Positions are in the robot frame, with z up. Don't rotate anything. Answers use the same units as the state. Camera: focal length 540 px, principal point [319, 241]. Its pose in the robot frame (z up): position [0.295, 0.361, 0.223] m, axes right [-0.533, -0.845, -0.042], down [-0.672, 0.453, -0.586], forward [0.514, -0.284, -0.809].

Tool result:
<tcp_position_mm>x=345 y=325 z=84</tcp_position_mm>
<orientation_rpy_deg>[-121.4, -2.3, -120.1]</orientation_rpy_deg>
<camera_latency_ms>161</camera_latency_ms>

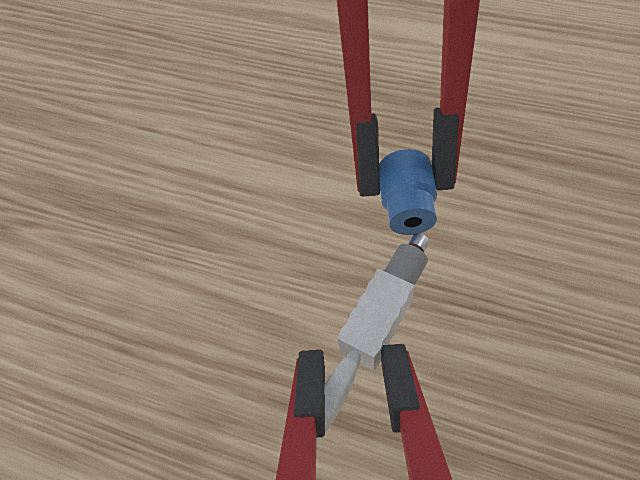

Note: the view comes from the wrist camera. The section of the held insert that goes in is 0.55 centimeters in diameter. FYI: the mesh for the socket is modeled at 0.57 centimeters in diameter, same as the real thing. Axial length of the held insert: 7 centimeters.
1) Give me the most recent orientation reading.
[-121.4, -2.3, -120.1]
